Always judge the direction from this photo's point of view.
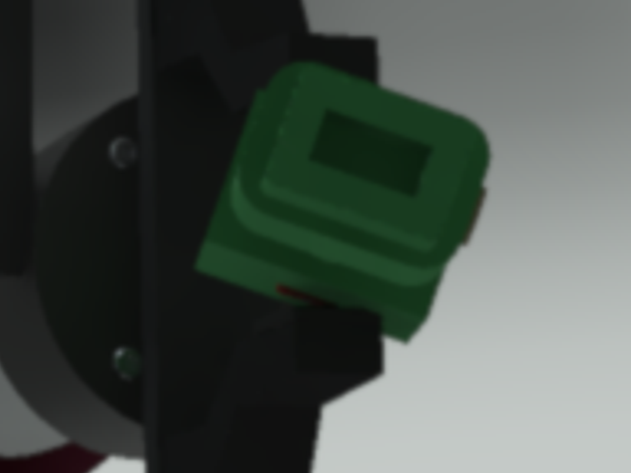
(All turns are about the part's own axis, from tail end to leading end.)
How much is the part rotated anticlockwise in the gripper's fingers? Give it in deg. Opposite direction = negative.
-20
